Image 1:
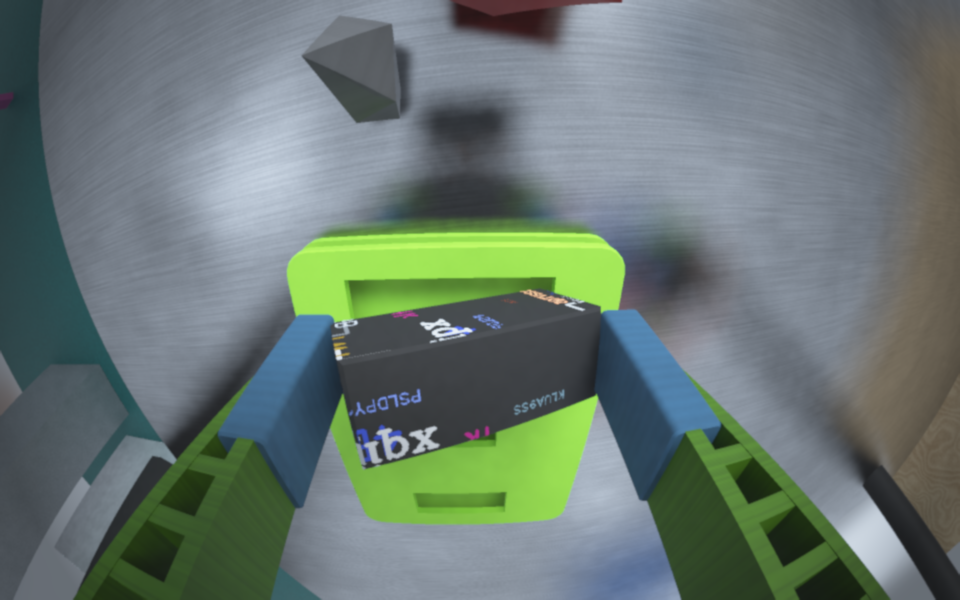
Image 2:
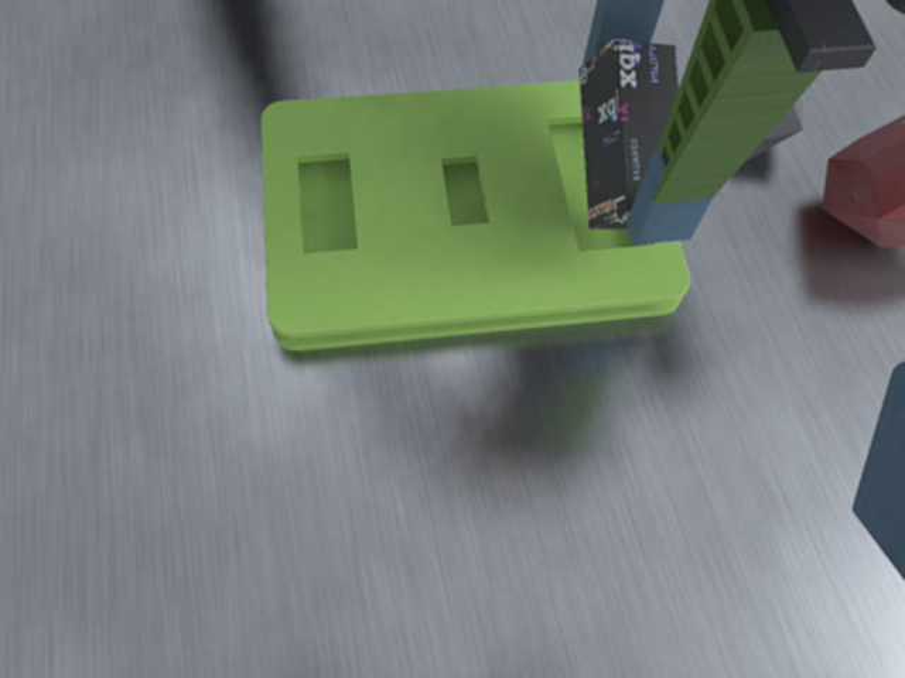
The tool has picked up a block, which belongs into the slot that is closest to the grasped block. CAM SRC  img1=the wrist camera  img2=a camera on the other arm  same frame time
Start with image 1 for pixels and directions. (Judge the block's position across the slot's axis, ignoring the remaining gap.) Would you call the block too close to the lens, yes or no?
Yes

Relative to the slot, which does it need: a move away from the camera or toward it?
away

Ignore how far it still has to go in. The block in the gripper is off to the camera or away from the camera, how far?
To the camera, 1.4 mm.

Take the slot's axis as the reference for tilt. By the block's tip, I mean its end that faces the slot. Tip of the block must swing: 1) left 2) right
2

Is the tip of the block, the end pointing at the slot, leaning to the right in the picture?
No

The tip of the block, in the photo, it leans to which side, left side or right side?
left

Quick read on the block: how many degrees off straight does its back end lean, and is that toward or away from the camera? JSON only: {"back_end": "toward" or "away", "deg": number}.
{"back_end": "toward", "deg": 17}

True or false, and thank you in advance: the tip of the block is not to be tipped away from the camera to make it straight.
True

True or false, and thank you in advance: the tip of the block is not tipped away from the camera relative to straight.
False
